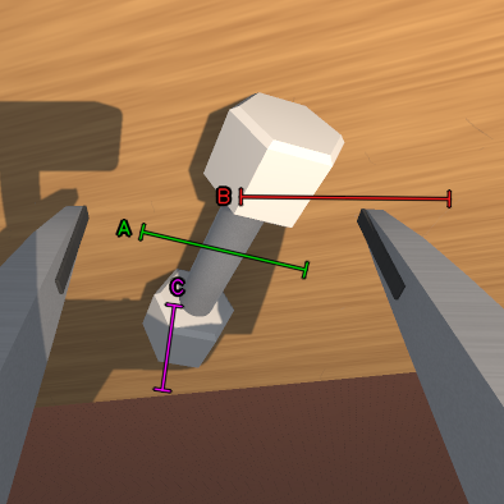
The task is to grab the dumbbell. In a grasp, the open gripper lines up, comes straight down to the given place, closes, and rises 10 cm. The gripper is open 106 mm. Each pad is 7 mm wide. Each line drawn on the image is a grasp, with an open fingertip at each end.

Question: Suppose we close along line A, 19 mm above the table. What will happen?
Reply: It's held firmly, and lifts cleanly.
